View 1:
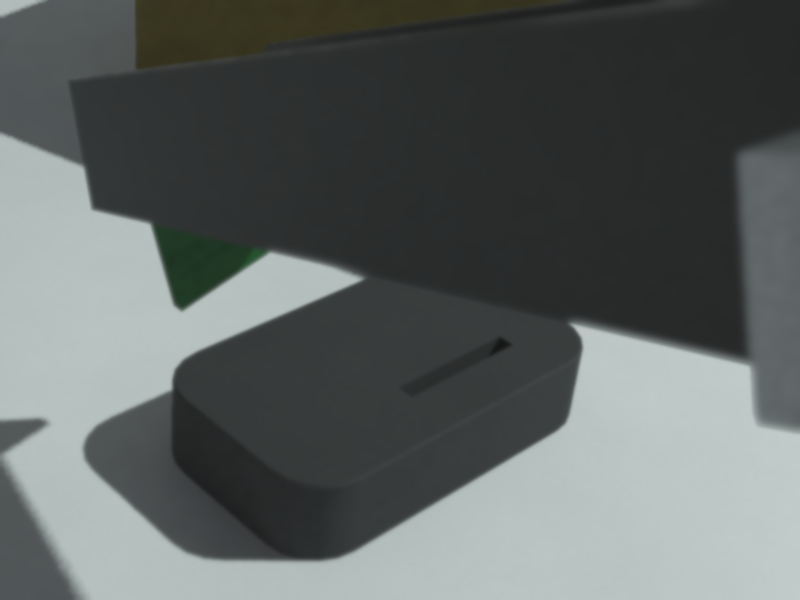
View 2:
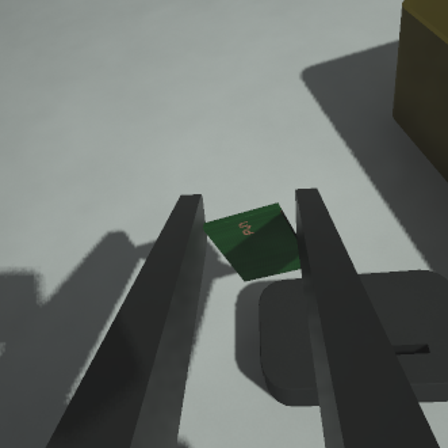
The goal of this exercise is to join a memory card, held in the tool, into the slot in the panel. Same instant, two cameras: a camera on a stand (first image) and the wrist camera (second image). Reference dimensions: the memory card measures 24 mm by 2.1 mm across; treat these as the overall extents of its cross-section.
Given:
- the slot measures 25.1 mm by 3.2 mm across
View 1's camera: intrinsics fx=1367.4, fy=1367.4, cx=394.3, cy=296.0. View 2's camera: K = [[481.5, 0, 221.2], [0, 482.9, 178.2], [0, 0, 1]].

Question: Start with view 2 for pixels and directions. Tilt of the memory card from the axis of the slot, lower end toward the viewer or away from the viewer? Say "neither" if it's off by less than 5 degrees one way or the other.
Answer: neither

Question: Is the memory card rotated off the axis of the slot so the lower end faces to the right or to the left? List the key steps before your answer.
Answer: Lower end at [277, 272]
30 mm back along its center line: [241, 219]
If it were straight, that would be at [267, 214]
The difference has a component of 26.1 px to the left
At about 3.4 px/mm, that's 26.1 / 3.4 = 7.7 mm
Its upper end leans asin(7.7 / 30) = 15° that way, so its lower end points to the right
Final answer: Right

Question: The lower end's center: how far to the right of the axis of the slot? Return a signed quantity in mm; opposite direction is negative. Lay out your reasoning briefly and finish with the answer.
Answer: Lower end at [277, 272], slot at [389, 350]
Gap along the axis ≈ 22.4 mm
Pushed straight in, it lands at [283, 306]
Its miss has a component of 103.8 px to the left
Scale that way ≈ 2.96 px/mm
Offset = 103.8 / 2.96 = 35.1 mm
Final answer: -35.1

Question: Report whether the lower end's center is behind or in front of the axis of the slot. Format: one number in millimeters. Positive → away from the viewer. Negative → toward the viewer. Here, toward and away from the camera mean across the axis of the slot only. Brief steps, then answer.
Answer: View 2: lower end at [277, 272], slot at [389, 350]
View 1: lower end at [239, 268], slot at [457, 365]
Let g be the gap along the axis, d the offset away from view 2's camera, and s the offset to the right in view 2
s ≈ -35.1 mm
In view 2 it looks 15.7 mm out along the axis: 0.43 g + 0.88 d + 0.21 s = 15.7
In view 1 it looks 10.0 mm out along the axis: 0.81 g + 0.41 d + 0.41 s = 10.0
Solving: g = 22.4 mm, d = 15.3 mm
Final answer: +15.3
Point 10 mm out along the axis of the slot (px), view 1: [464, 317]
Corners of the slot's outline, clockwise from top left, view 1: [398, 387], [499, 336], [513, 344], [411, 397]
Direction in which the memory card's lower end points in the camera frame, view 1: [0.09, 0.72, 0.69]
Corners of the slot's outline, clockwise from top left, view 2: [349, 347], [427, 343], [430, 353], [350, 357]
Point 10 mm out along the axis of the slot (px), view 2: [391, 336]
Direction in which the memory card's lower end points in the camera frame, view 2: [0.43, 0.63, 0.64]
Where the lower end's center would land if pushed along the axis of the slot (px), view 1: [235, 384]
